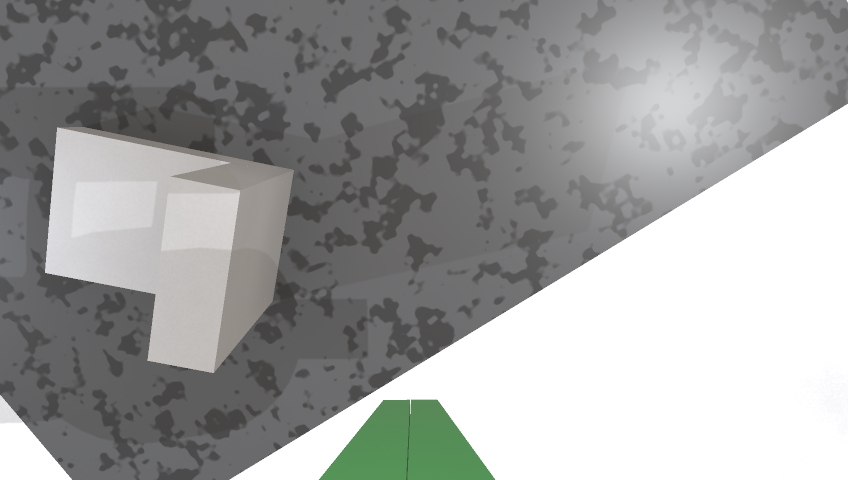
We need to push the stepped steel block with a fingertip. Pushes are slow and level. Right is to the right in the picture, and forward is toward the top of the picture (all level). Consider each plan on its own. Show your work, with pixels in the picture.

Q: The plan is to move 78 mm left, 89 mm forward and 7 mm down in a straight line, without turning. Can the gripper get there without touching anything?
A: Path of the gripper's tip: (410, 415) to (38, 8)
Height above the table: 88 mm to 80 mm
Nothing is in the way.
Answer: Yes.

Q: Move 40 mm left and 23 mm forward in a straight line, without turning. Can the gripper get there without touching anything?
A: Path of the gripper's tip: (410, 415) to (225, 320)
Height above the table: 88 mm to 88 mm
Nothing is in the way.
Answer: Yes

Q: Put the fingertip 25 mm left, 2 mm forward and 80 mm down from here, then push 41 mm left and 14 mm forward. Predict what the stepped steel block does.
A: Center of mass: (192, 234)
Path: (344, 302) to (228, 265)
Looking along the push, its line passes 11 mm left of the center of mass.
Pushing on the left turns it clockwise.
Answer: It slides, and turns clockwise by about 20° (seen from above).

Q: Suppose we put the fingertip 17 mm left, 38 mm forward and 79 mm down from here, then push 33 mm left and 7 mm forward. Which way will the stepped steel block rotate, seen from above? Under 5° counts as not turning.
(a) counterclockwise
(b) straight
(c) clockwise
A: Center of mass: (192, 234)
Path: (363, 202) to (267, 182)
Looking along the push, its line passes 20 mm right of the center of mass.
Pushing on the right turns it counterclockwise.
Answer: a

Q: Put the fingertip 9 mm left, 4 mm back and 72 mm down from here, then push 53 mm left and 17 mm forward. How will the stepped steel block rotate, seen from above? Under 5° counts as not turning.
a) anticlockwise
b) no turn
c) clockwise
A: Center of mass: (192, 234)
Path: (388, 324) to (232, 278)
Looking along the push, its line passes 13 mm left of the center of mass.
Pushing on the left turns it clockwise.
Answer: c

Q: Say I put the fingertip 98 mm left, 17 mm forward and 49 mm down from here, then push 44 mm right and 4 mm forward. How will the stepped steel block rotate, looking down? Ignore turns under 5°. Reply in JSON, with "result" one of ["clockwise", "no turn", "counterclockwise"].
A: Center of mass: (192, 234)
Path: (87, 285) to (231, 272)
Looking along the push, its line passes 10 mm right of the center of mass.
Pushing on the right turns it counterclockwise.
Answer: {"result": "counterclockwise"}
